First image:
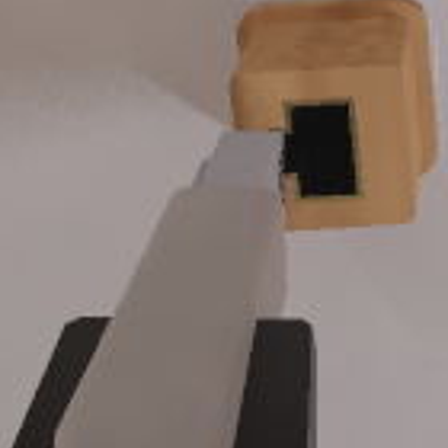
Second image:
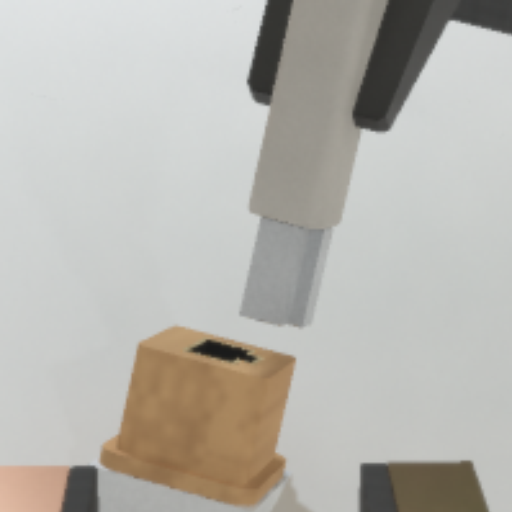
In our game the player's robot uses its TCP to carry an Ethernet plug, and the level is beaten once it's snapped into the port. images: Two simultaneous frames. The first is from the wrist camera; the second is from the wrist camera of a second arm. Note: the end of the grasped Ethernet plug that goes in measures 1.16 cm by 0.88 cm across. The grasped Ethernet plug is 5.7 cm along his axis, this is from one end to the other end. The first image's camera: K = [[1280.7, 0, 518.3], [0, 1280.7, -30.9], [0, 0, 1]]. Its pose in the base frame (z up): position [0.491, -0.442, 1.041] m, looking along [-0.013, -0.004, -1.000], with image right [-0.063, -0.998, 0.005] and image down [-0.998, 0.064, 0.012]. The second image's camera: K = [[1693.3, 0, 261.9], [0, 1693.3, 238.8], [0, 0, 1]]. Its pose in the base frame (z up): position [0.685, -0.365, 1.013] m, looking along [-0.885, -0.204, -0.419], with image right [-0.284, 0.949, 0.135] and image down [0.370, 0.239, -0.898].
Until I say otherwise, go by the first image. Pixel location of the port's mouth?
(323, 150)
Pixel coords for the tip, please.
(255, 177)
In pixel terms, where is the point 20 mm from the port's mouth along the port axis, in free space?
(300, 237)
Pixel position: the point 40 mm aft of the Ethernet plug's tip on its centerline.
(171, 402)
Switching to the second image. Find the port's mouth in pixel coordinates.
(219, 350)
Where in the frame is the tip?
(272, 317)
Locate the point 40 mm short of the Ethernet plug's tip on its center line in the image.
(331, 51)
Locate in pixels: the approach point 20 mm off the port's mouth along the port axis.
(248, 221)
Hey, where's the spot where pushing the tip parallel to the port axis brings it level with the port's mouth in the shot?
(261, 363)
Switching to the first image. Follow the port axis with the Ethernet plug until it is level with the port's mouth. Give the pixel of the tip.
(265, 149)
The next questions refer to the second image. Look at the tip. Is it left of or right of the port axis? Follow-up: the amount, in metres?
Right, 0.0065 m
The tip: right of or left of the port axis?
Right
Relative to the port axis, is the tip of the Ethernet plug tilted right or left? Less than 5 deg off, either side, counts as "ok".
ok
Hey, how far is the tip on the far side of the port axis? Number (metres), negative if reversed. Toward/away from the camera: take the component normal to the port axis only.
-0.0021
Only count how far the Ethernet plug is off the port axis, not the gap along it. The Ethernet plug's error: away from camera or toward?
Toward the camera.
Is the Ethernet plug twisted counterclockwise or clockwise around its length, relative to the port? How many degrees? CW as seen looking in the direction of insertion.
Clockwise, 5 deg
